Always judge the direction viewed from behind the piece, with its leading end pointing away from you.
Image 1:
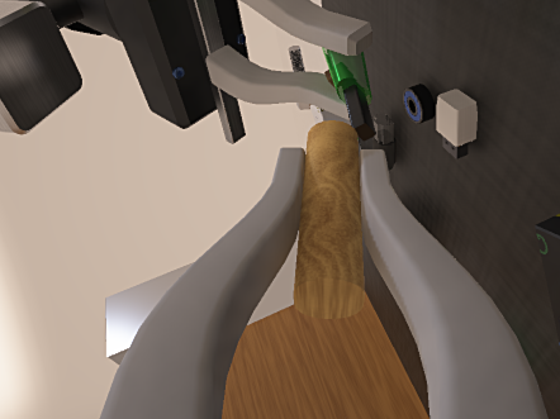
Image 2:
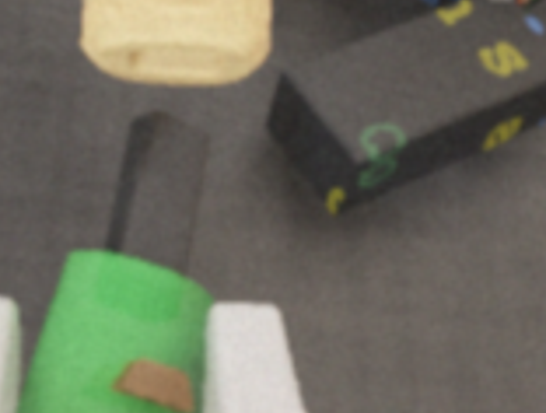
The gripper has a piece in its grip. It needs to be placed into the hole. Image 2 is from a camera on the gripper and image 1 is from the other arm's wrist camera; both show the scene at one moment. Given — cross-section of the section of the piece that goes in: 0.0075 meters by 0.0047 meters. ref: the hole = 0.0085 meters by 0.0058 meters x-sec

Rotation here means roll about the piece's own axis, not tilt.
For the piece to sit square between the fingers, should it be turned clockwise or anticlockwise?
anticlockwise
